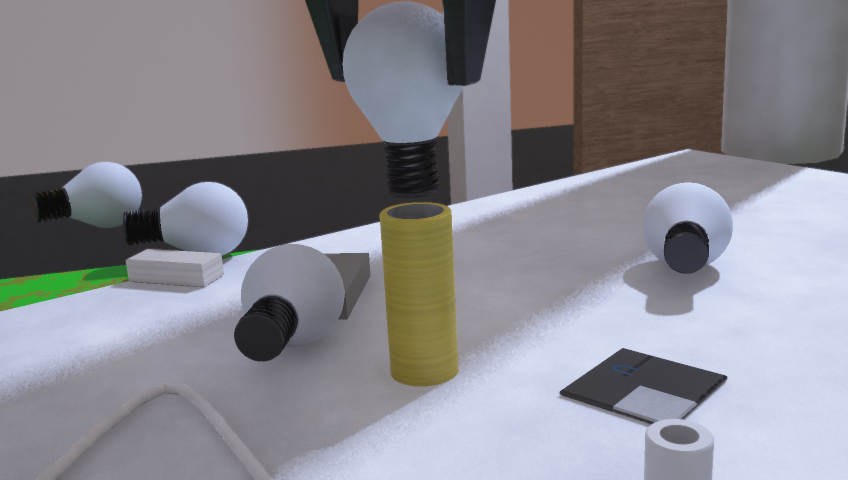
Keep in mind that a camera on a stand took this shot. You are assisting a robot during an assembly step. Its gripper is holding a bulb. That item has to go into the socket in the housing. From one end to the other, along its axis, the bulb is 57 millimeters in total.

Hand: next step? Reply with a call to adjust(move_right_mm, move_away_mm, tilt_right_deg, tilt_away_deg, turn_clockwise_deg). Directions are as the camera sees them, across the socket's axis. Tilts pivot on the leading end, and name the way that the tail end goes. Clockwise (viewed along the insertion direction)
adjust(0.3, -0.1, 1, 1, 0)
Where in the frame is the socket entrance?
(415,211)
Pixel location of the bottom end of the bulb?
(413,191)
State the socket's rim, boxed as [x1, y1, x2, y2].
[387, 203, 444, 219]
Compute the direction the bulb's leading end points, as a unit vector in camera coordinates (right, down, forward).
[0.06, 0.95, 0.31]
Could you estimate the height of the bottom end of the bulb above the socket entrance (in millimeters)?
6.5 mm
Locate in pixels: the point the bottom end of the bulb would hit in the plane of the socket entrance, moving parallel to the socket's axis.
(414,211)
